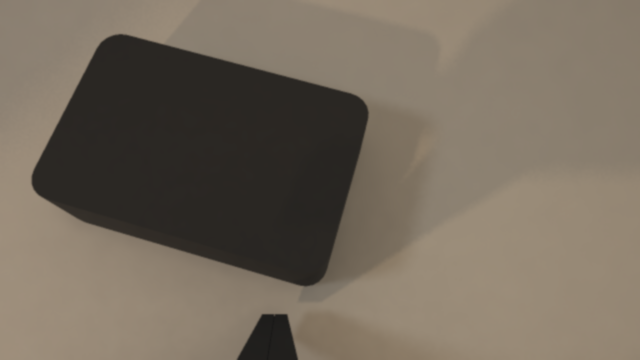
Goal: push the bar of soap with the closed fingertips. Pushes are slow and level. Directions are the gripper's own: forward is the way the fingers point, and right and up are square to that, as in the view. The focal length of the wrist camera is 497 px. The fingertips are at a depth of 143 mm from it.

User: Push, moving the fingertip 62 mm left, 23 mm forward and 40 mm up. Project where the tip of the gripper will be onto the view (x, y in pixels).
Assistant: [80, 175]

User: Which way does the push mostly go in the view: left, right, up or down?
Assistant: left

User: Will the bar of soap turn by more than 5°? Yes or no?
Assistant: Yes
